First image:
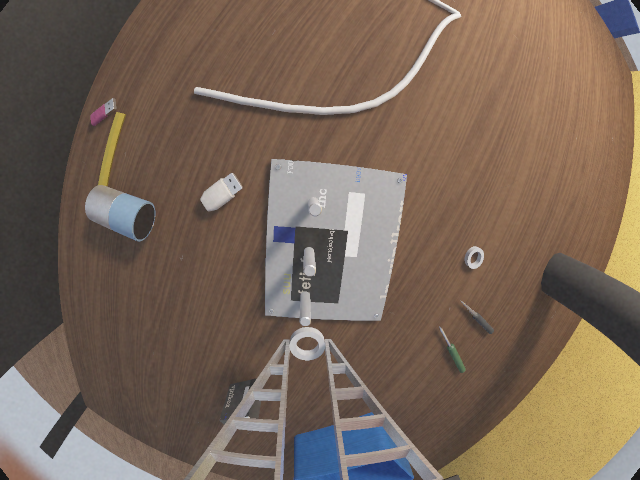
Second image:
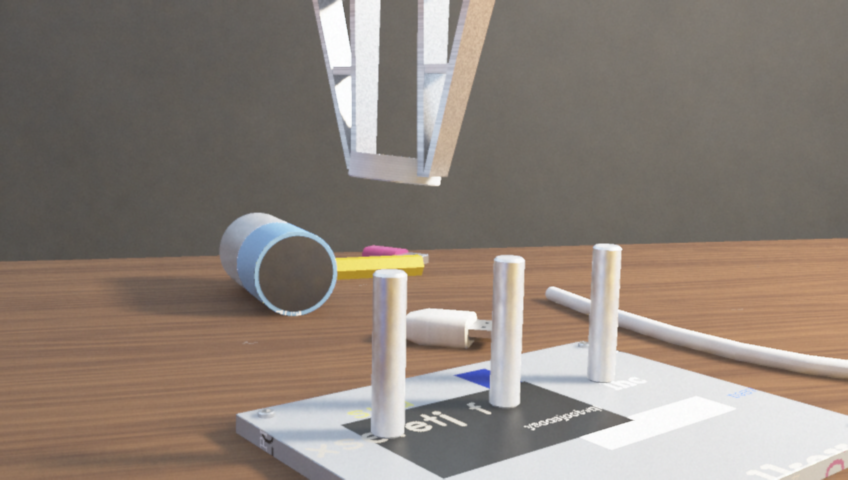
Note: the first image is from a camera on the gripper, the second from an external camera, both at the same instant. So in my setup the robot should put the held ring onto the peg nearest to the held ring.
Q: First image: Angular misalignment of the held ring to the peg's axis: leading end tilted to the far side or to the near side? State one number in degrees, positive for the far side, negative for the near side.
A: 6

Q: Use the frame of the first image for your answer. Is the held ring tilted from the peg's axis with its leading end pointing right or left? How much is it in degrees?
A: left, 1°
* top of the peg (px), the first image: [305, 322]
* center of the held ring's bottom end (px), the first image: [307, 341]
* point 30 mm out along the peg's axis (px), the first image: [305, 351]
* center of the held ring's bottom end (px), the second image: [393, 180]
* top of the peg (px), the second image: [389, 271]
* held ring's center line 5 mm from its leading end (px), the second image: [396, 158]
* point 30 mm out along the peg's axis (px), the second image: [391, 139]
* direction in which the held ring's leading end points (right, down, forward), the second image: [-0.11, 0.99, 0.09]
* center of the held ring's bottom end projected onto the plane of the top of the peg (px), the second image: [392, 272]
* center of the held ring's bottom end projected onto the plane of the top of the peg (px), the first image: [306, 322]
